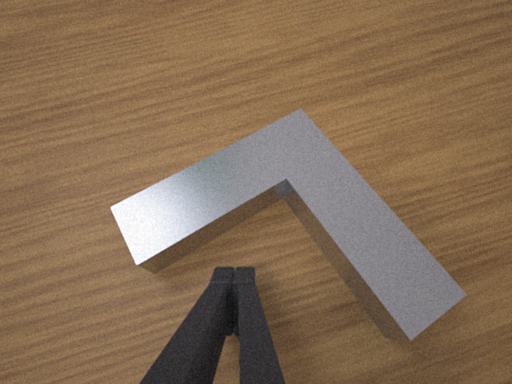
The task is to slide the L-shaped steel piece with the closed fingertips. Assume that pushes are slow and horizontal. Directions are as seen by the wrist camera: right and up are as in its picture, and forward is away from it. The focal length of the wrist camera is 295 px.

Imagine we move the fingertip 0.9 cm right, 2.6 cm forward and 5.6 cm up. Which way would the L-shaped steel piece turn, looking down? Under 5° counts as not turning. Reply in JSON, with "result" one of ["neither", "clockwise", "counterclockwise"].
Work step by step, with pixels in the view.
The push goes from (235, 291) to (255, 166).
In the view, it goes mostly up.
The center of mass is at (284, 208).
The push's line passes left of the center of mass.
Pushing up, left of the center of mass, turns it clockwise.
Answer: {"result": "clockwise"}

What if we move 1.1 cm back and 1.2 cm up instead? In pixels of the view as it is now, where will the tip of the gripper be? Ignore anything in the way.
(233, 269)
